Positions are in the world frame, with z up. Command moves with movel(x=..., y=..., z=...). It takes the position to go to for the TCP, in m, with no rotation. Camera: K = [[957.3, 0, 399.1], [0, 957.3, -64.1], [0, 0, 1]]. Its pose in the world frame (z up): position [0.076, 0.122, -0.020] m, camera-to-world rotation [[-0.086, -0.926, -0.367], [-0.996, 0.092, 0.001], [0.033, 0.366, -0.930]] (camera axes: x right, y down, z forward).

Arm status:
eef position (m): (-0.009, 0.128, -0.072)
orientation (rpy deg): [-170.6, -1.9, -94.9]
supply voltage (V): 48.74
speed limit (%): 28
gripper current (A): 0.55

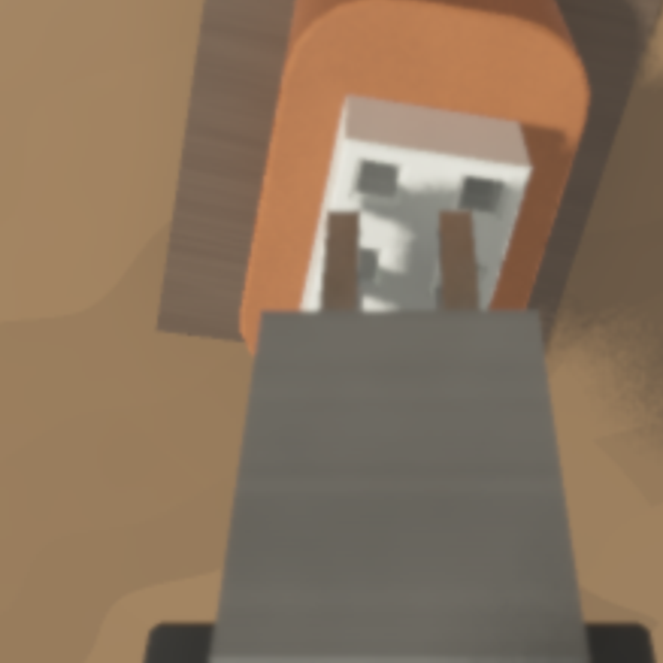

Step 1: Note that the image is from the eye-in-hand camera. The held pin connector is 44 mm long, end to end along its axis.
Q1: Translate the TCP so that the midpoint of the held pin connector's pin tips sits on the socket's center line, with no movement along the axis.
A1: movel(x=-0.009, y=0.127, z=-0.072)
